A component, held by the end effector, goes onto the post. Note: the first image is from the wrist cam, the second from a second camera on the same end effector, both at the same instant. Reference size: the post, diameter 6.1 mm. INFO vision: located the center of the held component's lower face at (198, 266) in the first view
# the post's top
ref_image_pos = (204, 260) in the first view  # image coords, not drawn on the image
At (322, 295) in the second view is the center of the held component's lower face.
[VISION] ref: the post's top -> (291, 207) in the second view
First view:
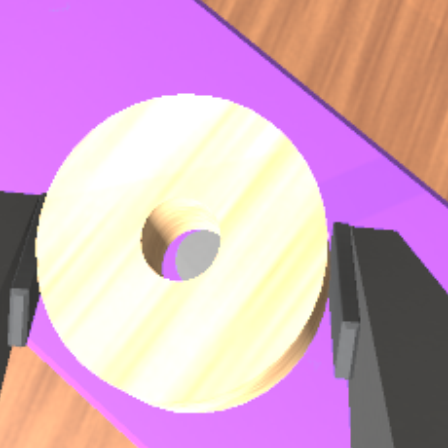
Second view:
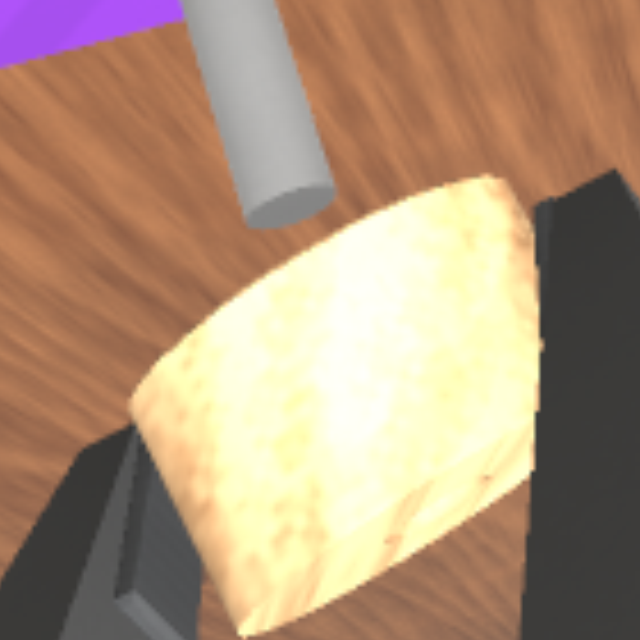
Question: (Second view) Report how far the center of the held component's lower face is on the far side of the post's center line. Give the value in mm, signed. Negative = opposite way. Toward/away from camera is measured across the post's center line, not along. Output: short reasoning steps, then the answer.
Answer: Leading end at (322, 295), post at (291, 207)
Gap along the axis ≈ 6.3 mm
Pushed straight on, it lands at (293, 202)
Its miss has a component of 4.6 px towards the camera
Scale that way ≈ 5.35 px/mm
Offset = 4.6 / 5.35 = 0.9 mm
Answer: -0.9
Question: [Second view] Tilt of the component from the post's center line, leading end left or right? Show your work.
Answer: Leading end at (322, 295)
10 mm back along its center line: (401, 441)
If it were straight, that would be at (371, 452)
The difference has a component of 31.8 px right
At about 16.84 px/mm, that's 31.8 / 16.84 = 1.9 mm
Its tail end leans asin(1.9 / 10) = 11° that way, so its leading end points left
Answer: left
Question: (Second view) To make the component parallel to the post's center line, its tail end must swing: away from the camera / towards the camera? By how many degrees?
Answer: towards, 5°
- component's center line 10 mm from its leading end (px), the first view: (186, 247)
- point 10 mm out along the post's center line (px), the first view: (205, 259)
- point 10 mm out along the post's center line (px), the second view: (338, 356)
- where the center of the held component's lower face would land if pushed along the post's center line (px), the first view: (198, 266)
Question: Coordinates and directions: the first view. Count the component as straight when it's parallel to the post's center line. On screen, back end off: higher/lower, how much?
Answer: Higher, 10°
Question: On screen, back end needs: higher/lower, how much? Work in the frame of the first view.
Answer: Lower, 10°
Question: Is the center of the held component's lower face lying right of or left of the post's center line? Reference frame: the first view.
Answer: left
